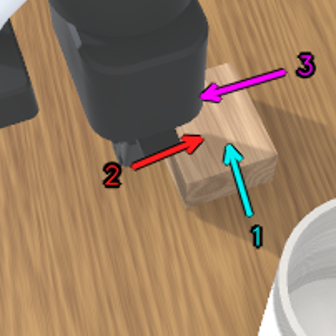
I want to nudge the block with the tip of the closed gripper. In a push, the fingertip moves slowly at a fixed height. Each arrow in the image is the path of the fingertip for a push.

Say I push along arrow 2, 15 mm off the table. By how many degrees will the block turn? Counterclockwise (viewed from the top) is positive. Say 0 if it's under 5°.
0

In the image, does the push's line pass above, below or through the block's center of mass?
Through it

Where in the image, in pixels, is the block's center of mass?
(209, 134)

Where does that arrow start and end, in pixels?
From (134, 166) to (199, 139)
